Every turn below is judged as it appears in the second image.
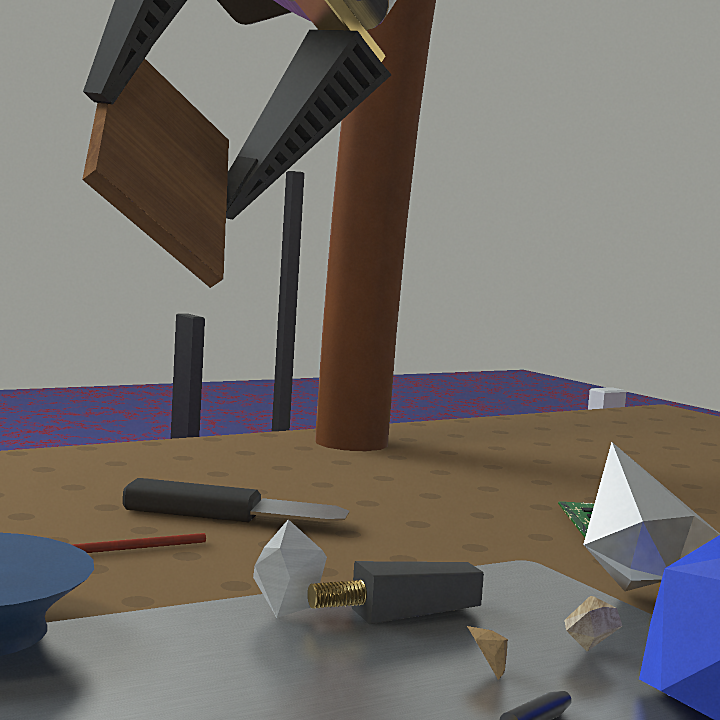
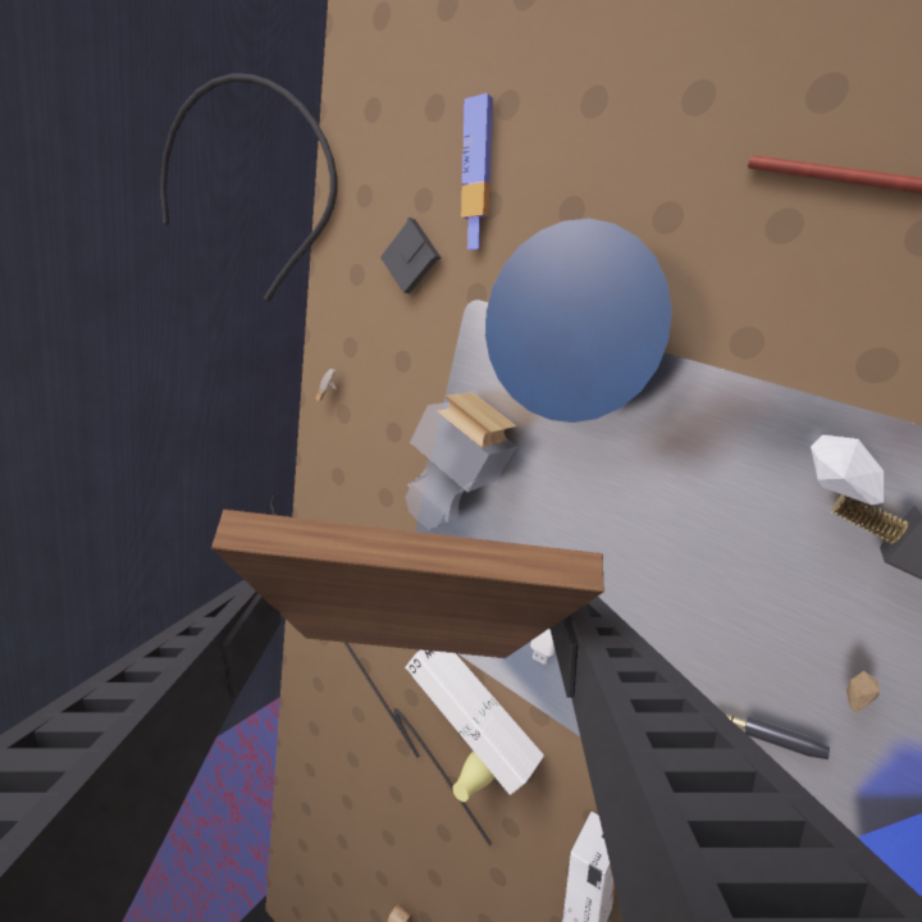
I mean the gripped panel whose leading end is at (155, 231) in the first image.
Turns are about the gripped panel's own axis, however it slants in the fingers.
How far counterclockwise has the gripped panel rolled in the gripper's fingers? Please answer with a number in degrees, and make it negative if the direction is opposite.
-5
